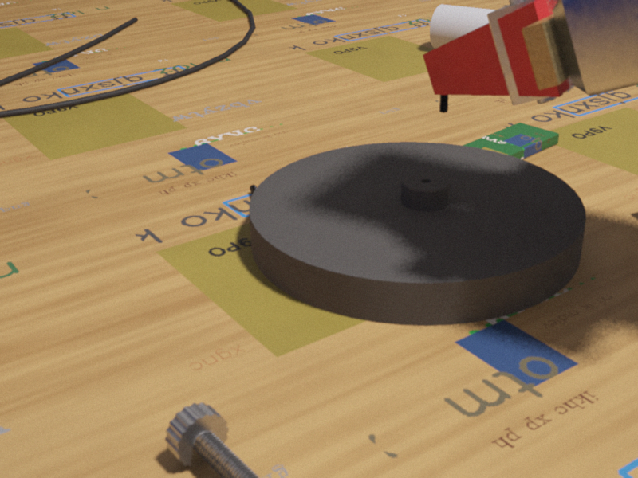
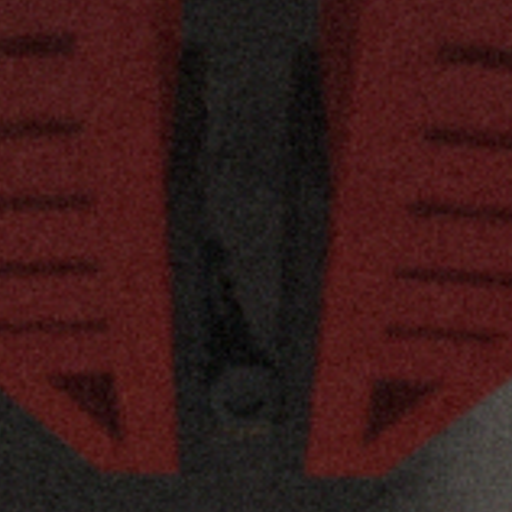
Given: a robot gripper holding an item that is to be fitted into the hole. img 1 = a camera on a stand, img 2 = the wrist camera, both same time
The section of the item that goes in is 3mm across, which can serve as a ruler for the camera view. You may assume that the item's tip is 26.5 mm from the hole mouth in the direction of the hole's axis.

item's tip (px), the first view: (443, 111)
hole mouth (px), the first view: (425, 181)
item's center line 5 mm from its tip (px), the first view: (444, 97)
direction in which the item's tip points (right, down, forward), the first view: [0.03, 0.86, 0.50]
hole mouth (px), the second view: (210, 255)
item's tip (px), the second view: (216, 290)
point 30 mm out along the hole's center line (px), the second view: (218, 377)
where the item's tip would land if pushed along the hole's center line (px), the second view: (209, 201)
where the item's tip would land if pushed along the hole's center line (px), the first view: (440, 183)

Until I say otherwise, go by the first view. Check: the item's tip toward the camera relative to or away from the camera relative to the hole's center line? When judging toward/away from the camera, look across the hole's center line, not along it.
toward

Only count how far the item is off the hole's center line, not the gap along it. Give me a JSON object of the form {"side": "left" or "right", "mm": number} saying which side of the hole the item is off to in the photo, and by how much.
{"side": "right", "mm": 5}

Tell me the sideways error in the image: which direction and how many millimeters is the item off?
Right, 5 mm

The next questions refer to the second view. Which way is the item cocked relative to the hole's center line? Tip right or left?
left
